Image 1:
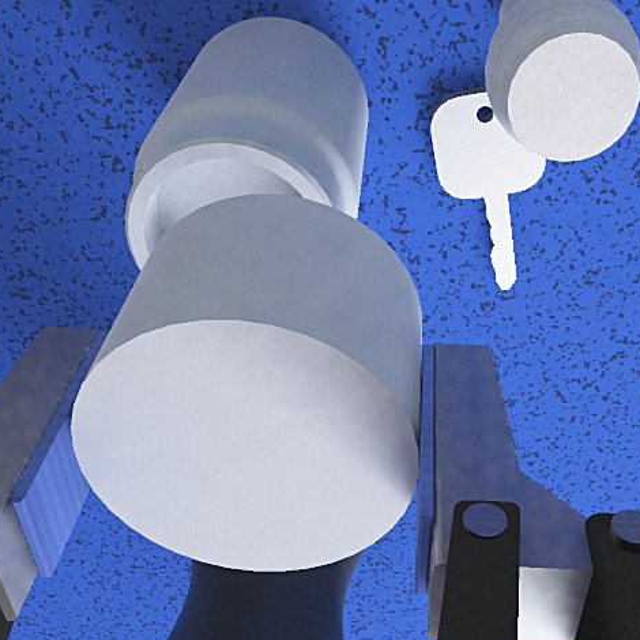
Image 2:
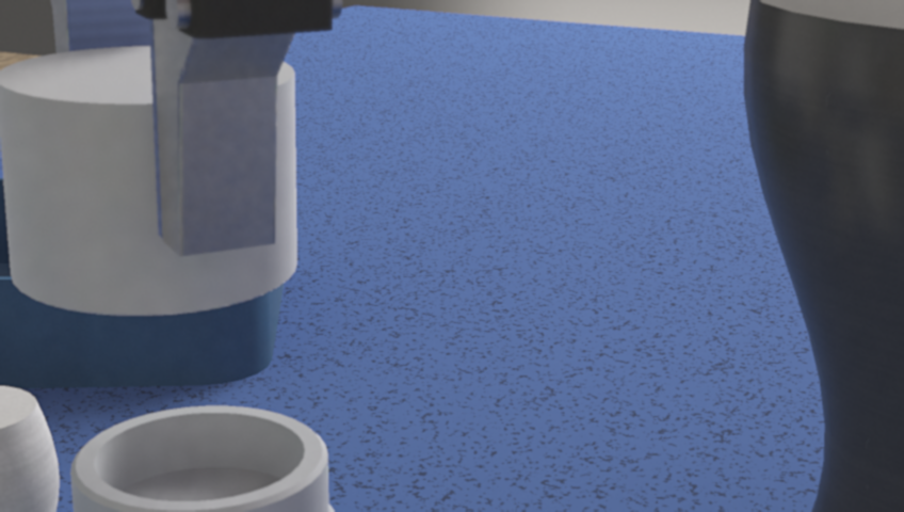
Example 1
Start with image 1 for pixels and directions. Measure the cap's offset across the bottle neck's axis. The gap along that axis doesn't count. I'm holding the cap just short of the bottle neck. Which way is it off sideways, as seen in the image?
Right.
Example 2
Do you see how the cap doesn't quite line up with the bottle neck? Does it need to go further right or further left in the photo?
It needs to go further left.
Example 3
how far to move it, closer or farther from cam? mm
farther, 5.2 mm
